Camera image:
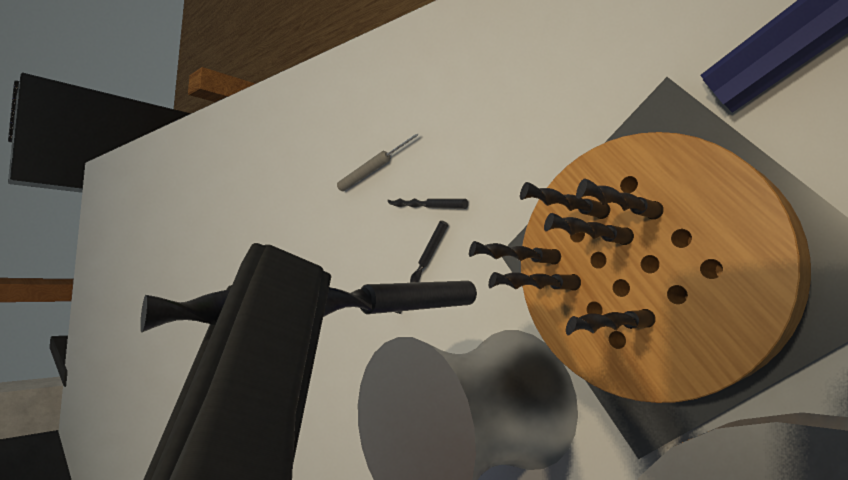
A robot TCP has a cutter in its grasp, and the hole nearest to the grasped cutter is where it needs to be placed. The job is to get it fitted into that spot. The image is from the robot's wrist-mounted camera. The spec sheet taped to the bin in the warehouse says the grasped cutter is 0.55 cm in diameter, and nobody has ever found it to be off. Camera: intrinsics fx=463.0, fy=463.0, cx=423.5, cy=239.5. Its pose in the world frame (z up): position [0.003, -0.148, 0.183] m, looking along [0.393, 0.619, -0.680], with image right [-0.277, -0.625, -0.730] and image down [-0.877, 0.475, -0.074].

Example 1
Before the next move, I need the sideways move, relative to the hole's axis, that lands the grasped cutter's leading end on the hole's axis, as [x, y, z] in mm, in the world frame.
[1.7, 0.4, 0.0]

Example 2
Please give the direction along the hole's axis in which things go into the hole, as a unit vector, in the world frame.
[0.00, 0.00, -1.00]

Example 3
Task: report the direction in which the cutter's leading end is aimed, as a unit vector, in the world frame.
[0.04, -0.01, -1.00]

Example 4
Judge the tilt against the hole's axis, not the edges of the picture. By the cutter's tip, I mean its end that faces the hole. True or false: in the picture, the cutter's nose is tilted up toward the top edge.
True

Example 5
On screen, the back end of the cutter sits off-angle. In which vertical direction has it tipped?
Down

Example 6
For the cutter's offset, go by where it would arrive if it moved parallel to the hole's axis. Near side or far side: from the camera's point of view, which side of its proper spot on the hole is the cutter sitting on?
Near side

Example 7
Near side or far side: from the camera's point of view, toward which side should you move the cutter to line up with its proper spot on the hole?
Far side

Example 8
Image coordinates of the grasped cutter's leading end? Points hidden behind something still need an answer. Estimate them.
(469, 292)

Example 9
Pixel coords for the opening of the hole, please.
(621, 287)

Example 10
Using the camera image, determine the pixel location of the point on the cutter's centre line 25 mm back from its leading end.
(381, 298)

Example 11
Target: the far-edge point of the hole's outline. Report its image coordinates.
(612, 287)

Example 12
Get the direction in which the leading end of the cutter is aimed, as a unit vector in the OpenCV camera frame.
[0.73, 0.04, 0.68]

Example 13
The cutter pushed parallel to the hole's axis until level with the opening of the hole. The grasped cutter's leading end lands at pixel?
(624, 292)

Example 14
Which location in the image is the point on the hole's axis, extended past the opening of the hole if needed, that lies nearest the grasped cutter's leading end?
(465, 286)

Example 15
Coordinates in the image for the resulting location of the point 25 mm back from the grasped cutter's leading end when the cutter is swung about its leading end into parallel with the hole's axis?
(380, 293)

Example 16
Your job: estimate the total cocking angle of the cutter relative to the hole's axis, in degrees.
2°
